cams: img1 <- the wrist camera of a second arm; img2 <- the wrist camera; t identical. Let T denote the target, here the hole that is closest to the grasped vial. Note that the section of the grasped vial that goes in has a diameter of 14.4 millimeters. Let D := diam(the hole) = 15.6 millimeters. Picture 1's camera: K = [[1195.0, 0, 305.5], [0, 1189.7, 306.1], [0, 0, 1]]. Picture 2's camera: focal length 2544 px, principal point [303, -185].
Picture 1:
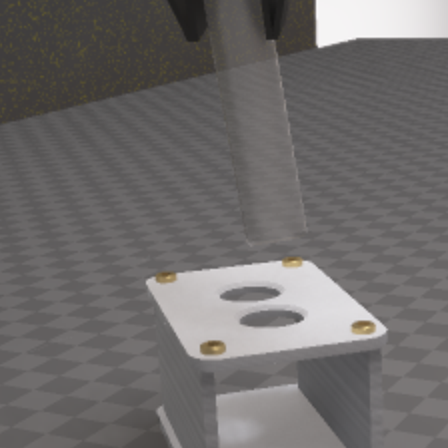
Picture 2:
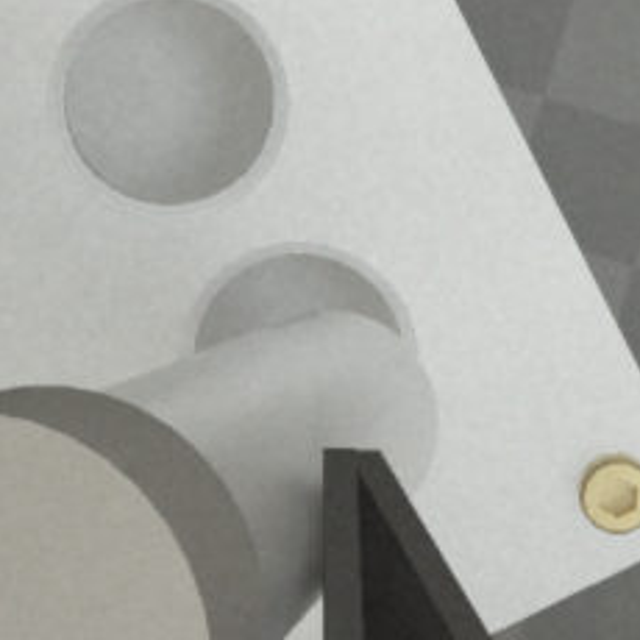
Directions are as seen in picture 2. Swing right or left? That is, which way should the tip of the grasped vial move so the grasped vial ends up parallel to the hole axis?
Left

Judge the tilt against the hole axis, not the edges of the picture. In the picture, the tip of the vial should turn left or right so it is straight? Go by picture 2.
left

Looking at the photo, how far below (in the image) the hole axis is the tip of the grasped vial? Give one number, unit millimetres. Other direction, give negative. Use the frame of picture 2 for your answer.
-0.8

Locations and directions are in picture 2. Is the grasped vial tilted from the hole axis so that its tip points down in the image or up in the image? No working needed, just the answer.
Down

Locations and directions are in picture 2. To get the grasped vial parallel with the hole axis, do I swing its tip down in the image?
No

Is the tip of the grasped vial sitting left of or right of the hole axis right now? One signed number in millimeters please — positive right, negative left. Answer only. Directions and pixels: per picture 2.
2.2
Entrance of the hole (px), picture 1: [271, 315]
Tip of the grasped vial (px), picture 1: [277, 240]
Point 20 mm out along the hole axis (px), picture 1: [267, 234]
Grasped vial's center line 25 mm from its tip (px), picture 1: [258, 134]
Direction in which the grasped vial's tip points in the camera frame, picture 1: [0.17, 0.98, 0.11]
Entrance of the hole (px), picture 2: [298, 361]
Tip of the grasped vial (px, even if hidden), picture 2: [332, 420]
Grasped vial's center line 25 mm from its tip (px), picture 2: [265, 465]
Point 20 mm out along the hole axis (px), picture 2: [298, 440]
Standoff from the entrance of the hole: 18.3 mm
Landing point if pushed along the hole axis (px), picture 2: [329, 349]
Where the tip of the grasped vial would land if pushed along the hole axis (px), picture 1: [281, 314]
